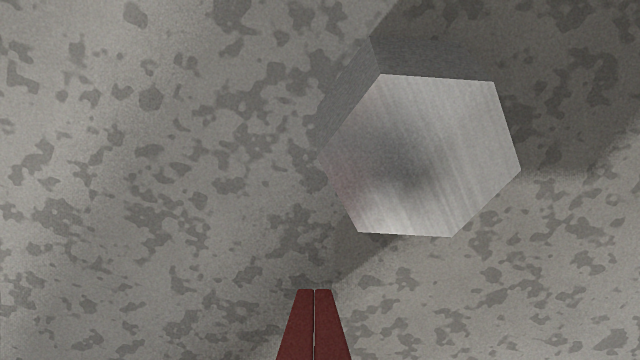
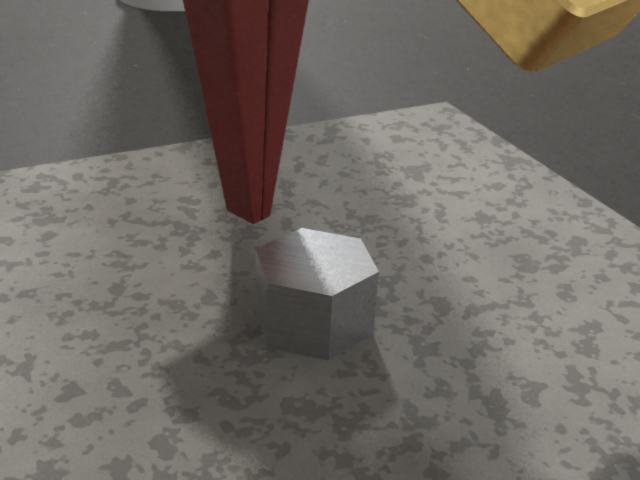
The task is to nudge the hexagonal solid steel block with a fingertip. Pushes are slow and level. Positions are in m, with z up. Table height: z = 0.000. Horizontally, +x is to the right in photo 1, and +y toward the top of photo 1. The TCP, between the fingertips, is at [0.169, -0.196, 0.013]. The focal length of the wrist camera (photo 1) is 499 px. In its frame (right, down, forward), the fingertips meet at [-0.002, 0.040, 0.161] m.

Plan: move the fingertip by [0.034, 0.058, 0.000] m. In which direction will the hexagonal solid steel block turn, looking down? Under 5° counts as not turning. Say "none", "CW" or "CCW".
CCW

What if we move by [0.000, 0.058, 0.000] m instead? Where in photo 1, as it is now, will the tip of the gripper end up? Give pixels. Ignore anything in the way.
[312, 144]

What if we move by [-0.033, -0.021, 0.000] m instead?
[219, 348]
